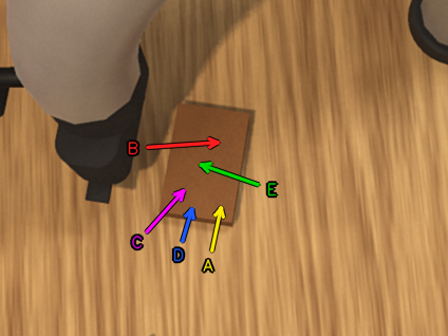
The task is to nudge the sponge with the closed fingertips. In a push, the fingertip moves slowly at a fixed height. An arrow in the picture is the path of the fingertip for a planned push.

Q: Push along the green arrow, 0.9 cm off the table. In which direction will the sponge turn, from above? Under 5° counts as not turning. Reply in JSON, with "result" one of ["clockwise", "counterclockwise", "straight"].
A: {"result": "straight"}
